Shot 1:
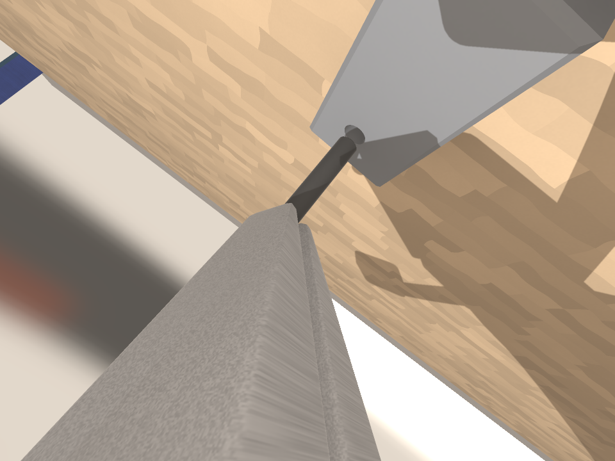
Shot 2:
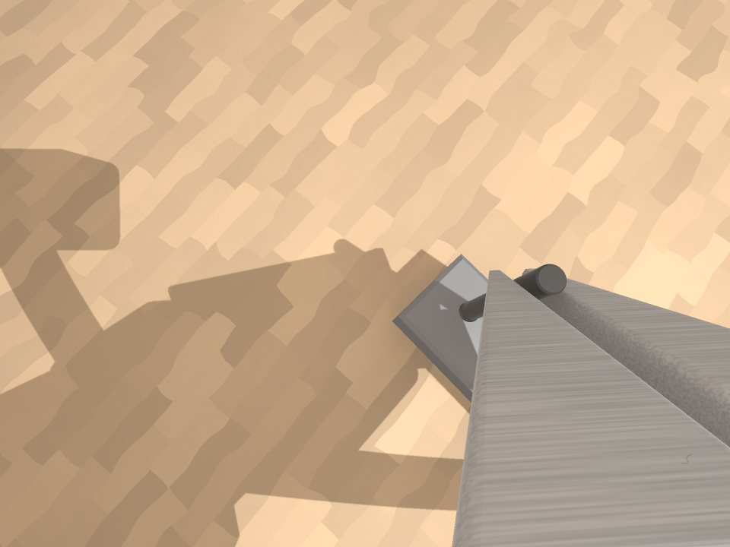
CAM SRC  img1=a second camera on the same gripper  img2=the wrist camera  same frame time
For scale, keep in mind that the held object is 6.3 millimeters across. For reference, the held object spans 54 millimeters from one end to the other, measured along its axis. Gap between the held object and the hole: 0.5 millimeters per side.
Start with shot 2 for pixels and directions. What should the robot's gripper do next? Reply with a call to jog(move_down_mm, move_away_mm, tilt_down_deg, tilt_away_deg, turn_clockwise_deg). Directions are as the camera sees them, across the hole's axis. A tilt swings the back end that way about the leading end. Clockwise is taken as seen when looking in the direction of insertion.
jog(0.1, 0.3, 0, 0, 0)
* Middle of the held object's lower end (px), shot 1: x=348, y=143
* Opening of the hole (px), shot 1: x=354, y=134
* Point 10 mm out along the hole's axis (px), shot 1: x=336, y=157
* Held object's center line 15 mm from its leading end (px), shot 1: x=319, y=179
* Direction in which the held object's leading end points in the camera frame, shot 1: [0.59, -0.76, 0.28]
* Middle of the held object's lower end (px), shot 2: x=471, y=310
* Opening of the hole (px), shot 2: x=469, y=311
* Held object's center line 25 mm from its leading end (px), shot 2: x=499, y=299
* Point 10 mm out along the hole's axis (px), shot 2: x=478, y=308
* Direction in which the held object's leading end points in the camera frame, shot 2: [-0.03, 0.21, 0.98]
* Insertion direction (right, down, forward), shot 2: [-0.03, 0.20, 0.98]
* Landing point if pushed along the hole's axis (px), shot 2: x=468, y=311
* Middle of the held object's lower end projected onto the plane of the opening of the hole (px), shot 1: x=355, y=135
